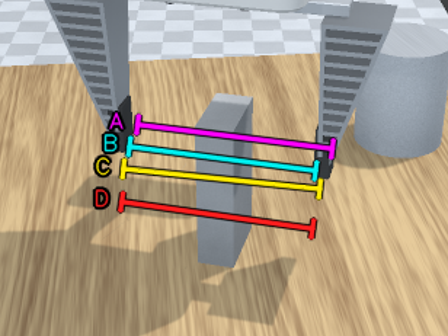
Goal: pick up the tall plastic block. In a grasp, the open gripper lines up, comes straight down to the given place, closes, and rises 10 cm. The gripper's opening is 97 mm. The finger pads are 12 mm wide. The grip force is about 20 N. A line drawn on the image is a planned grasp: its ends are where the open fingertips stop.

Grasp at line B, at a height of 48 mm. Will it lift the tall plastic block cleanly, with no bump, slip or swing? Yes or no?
Yes
